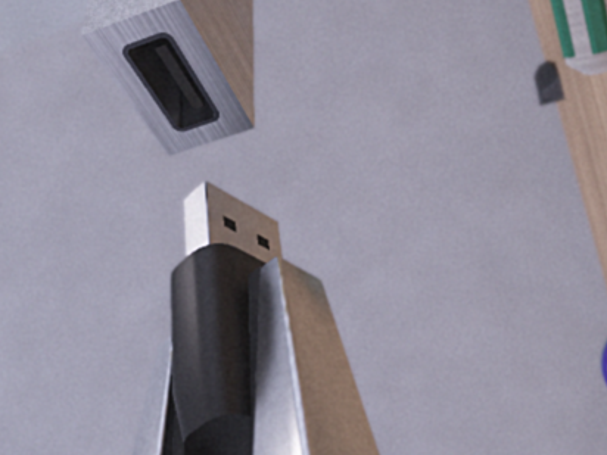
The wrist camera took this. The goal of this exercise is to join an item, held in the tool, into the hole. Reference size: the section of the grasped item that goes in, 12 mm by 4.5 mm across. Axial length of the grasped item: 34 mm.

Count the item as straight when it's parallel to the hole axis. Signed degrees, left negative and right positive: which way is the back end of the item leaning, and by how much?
+4°
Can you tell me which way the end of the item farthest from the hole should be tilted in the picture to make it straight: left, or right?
Left
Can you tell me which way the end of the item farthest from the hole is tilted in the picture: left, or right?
Right
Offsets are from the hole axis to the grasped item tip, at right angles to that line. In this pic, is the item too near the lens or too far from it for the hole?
Too far
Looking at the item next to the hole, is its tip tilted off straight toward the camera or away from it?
Its tip is tilted off away from the camera.
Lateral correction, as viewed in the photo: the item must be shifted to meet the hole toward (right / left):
Left
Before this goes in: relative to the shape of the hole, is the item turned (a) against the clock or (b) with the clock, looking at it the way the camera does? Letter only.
a
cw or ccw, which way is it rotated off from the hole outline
ccw
